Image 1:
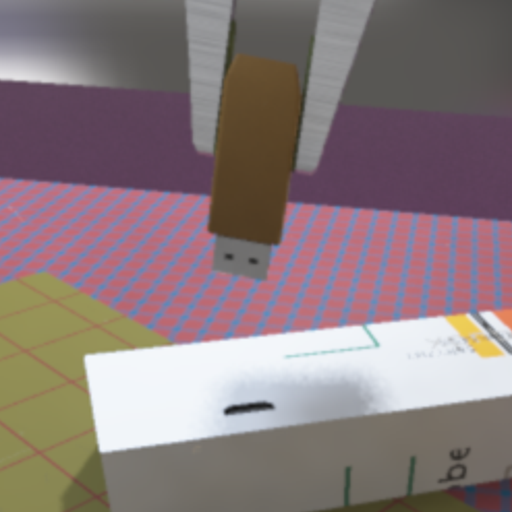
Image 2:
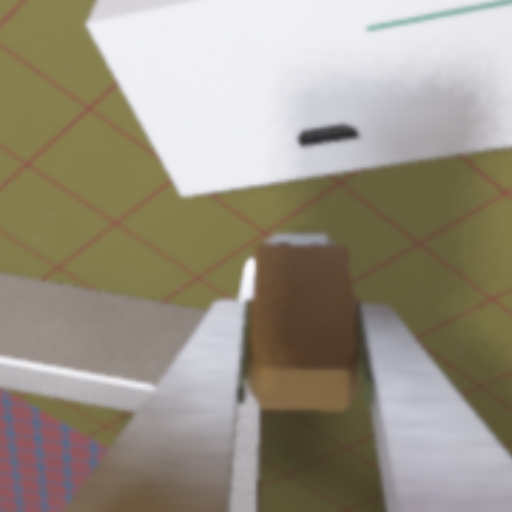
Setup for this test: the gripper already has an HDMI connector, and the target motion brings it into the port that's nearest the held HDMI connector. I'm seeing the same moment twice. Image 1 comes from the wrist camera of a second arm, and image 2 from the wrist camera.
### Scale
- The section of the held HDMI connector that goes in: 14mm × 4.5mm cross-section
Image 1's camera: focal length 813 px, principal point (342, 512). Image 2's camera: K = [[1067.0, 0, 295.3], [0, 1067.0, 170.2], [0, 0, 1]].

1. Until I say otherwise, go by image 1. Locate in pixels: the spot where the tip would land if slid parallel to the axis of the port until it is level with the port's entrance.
(244, 400)

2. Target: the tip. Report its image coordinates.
(239, 275)

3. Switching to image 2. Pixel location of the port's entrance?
(326, 134)

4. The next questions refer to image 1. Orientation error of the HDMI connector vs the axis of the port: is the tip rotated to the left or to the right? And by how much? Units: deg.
left, 10°

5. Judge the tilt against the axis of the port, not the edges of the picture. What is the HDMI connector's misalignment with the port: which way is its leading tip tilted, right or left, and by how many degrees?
Left, 10 degrees

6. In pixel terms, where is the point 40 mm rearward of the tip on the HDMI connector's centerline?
(261, 106)

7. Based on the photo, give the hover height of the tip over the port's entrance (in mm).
37.2 mm

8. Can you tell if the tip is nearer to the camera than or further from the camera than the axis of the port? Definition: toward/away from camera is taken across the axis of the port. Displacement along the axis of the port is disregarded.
further

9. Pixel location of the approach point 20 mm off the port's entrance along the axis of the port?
(246, 343)

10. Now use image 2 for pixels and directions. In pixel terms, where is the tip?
(300, 243)

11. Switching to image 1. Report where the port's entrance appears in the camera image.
(248, 407)

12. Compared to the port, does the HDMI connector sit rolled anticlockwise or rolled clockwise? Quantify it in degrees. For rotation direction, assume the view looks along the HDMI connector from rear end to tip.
clockwise, 19°

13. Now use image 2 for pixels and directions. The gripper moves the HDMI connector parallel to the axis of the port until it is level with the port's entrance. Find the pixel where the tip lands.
(321, 122)

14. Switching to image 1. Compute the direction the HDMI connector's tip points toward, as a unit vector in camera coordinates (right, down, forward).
[-0.17, 0.93, 0.31]

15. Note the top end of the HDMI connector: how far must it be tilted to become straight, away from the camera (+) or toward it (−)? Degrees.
-19°

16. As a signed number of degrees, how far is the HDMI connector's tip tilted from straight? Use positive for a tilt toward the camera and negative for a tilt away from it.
+19°

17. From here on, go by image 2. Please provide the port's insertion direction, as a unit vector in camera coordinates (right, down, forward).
[0.13, -0.69, 0.71]

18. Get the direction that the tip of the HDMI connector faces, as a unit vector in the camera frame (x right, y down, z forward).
[-0.01, -0.40, 0.91]

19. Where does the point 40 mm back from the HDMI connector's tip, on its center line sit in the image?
(302, 355)

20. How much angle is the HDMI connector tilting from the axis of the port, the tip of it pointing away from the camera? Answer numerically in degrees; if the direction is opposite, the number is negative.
21

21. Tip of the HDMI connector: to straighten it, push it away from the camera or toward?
Toward

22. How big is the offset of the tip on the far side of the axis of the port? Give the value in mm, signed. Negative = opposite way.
-3.4
